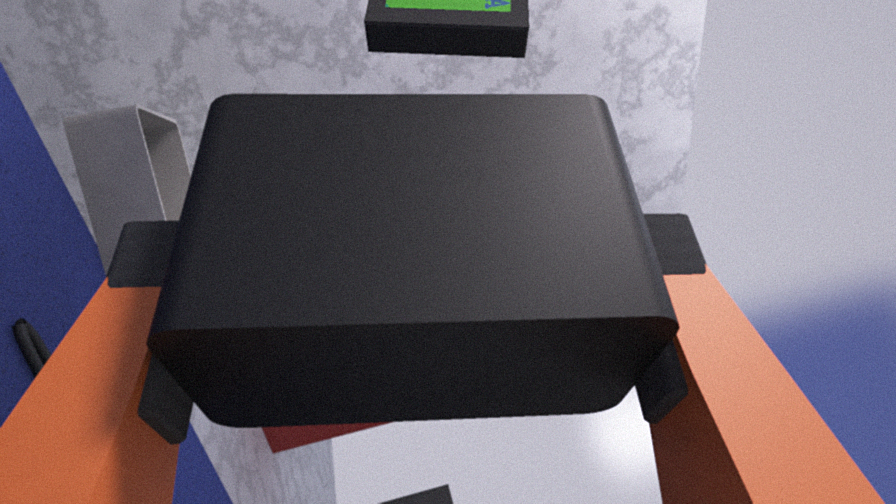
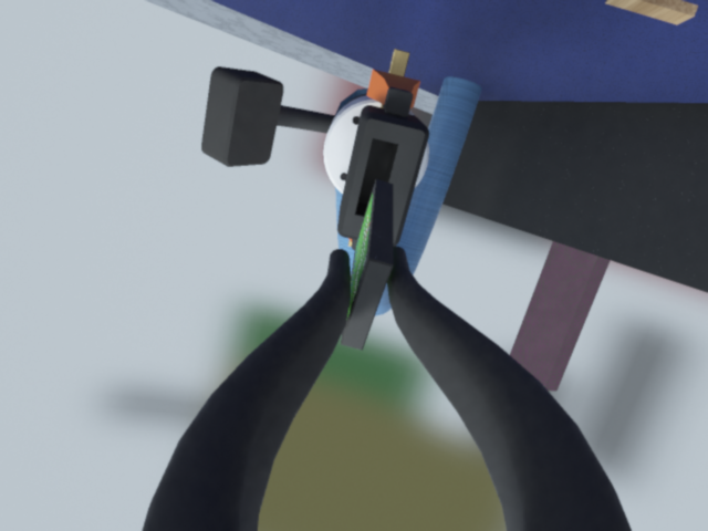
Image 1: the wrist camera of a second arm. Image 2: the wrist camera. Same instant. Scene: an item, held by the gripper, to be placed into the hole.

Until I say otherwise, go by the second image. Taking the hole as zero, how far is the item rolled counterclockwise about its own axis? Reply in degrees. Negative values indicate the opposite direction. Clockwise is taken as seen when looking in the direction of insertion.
-3
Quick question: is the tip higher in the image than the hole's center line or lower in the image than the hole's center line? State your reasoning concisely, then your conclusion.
Tip at (373, 216), hole at (376, 180)
Gap along the axis ≈ 28.2 mm
Pushed straight in, it lands at (371, 197)
Its miss has a component of 17.5 px down in the image
Scale that way ≈ 2.14 px/mm
Offset = 17.5 / 2.14 = 8.2 mm
Answer: Lower
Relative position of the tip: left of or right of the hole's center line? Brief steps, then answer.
Tip at (373, 216), hole at (376, 180)
Gap along the axis ≈ 28.2 mm
Pushed straight in, it lands at (371, 197)
Its miss has a component of 4.1 px left
Scale that way ≈ 2.18 px/mm
Offset = 4.1 / 2.18 = 1.9 mm
Answer: Left
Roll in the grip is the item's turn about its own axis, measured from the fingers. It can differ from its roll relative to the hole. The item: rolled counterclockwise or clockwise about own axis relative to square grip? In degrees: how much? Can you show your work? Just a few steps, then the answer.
Across its tip, its midline runs from (366, 214) to (380, 218)
Square in the fingers, that would run from (366, 216) to (380, 216)
So it's rolled about 18° clockwise
Answer: 18° clockwise
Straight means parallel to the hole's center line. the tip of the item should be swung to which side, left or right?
left
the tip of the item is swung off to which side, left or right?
right
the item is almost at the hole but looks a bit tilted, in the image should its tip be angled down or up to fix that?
its tip should be angled down.
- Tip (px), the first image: (446, 41)
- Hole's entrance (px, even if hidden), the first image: (404, 145)
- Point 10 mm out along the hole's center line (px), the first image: (403, 104)
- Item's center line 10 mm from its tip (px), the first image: (448, 10)
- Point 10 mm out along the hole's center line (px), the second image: (377, 185)
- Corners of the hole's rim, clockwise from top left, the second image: (373, 138), (398, 144), (379, 219), (355, 214)
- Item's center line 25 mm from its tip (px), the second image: (371, 243)
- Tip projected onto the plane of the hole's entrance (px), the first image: (455, 145)
